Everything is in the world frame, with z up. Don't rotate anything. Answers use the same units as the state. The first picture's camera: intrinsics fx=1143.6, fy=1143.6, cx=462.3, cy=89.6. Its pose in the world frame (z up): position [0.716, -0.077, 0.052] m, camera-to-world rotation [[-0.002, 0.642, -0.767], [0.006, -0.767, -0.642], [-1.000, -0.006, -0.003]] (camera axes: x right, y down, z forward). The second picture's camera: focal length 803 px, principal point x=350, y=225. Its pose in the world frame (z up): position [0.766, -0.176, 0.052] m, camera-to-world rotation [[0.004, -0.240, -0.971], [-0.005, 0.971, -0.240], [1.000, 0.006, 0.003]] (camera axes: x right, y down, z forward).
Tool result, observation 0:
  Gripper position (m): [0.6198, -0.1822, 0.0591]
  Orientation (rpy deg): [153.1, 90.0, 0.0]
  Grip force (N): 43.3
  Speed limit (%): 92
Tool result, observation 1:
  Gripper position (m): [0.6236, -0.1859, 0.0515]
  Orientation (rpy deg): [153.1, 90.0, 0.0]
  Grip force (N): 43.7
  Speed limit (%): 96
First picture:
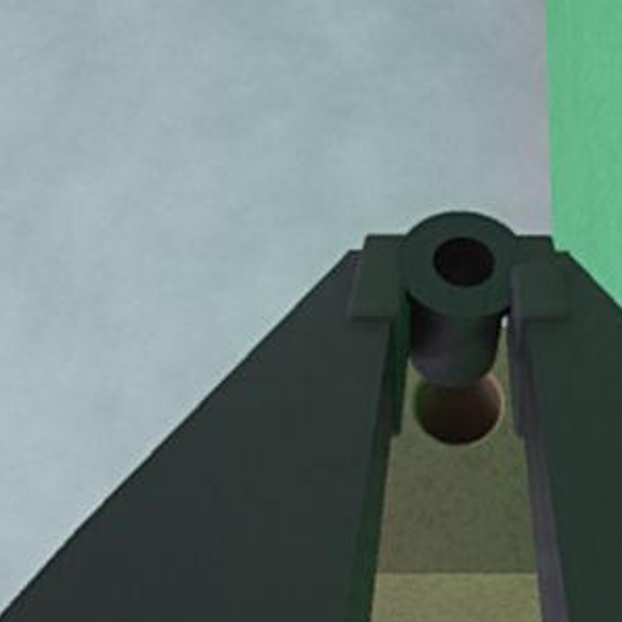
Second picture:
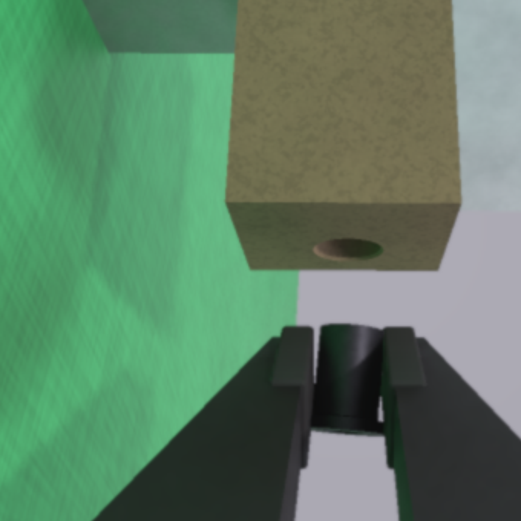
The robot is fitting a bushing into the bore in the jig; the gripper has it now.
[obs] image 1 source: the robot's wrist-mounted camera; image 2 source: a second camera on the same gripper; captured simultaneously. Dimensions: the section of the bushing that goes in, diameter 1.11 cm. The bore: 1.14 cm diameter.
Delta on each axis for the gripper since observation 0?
[0.0038, -0.0037, -0.0076]
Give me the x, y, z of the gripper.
[0.6236, -0.1859, 0.0515]
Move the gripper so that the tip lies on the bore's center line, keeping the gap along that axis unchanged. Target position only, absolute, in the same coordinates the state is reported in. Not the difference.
[0.6234, -0.1859, 0.0508]
